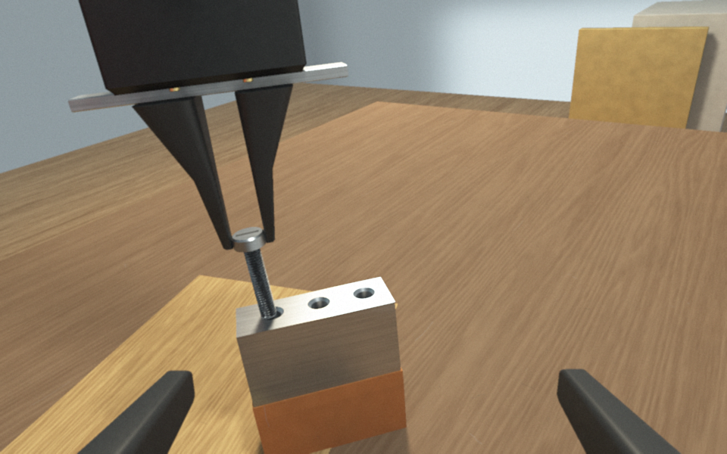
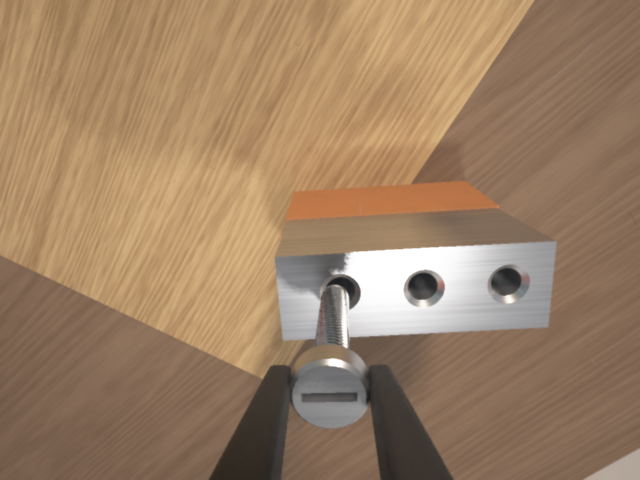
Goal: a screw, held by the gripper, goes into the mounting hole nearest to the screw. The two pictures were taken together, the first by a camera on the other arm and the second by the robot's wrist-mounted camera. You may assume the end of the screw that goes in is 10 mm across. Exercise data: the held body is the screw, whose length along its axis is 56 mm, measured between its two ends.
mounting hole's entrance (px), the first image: [272, 313]
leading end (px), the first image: [268, 314]
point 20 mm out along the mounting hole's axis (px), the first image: [266, 285]
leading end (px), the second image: [334, 297]
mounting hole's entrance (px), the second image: [340, 293]
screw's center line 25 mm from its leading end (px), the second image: [332, 331]
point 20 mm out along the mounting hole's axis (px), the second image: [342, 319]
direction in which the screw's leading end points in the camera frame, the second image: [0.06, -0.29, 0.96]
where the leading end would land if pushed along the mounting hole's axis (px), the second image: [334, 296]
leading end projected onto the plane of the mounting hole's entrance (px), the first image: [269, 314]
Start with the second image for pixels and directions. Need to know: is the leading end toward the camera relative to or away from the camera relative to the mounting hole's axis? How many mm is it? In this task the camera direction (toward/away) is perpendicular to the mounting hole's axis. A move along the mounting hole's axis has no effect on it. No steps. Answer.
away, 1.3 mm
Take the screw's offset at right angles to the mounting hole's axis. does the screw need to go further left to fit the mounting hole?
no
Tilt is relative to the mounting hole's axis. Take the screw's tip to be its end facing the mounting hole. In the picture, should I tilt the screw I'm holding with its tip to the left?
Yes
